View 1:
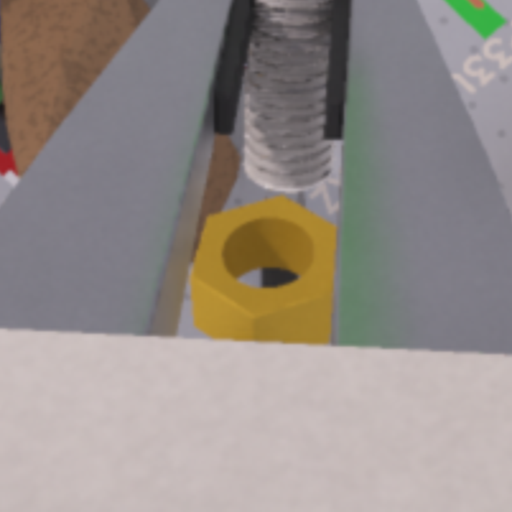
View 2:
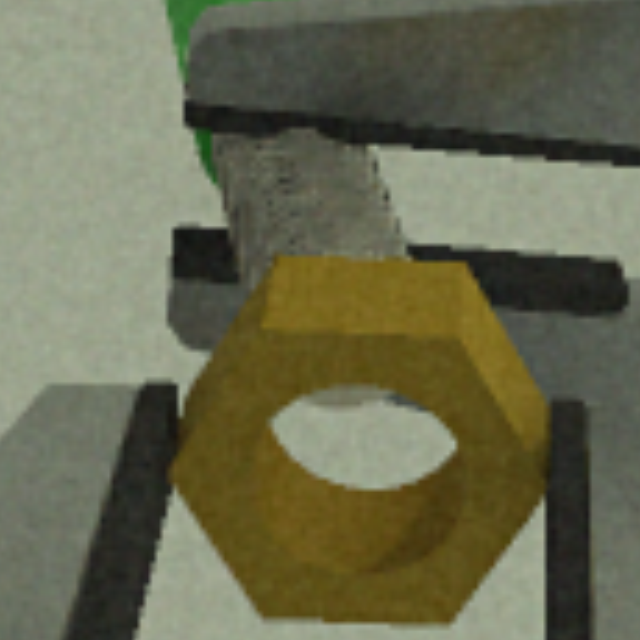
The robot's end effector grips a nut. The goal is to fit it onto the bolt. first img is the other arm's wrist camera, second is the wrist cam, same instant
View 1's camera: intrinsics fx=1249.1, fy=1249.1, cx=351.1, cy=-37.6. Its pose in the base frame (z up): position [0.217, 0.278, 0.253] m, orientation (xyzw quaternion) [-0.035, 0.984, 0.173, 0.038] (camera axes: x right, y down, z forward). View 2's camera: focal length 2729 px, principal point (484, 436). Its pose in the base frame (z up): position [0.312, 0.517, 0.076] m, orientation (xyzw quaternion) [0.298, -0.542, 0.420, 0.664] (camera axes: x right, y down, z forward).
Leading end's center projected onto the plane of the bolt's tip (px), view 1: (271, 164)
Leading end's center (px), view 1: (268, 251)
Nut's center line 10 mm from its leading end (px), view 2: (357, 480)
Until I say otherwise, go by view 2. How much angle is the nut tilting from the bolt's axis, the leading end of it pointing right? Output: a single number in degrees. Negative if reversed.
+11
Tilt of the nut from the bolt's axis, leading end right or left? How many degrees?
11 deg right
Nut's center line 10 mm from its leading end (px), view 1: (269, 300)
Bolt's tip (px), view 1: (288, 168)
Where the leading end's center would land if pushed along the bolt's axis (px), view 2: (338, 301)
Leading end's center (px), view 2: (368, 399)
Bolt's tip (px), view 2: (345, 334)
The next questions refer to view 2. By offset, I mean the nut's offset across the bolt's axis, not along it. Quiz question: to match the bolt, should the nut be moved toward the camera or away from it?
Away from it
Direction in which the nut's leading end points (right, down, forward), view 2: [0.02, -0.48, 0.88]
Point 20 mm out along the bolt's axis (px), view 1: (284, 292)
